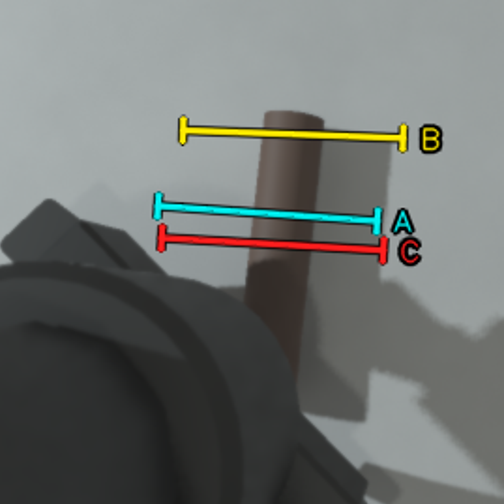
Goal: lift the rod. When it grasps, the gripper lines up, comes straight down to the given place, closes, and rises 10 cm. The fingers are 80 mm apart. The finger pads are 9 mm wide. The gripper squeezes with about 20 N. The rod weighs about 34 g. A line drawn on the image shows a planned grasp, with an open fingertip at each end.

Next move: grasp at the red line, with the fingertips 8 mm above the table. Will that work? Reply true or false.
true
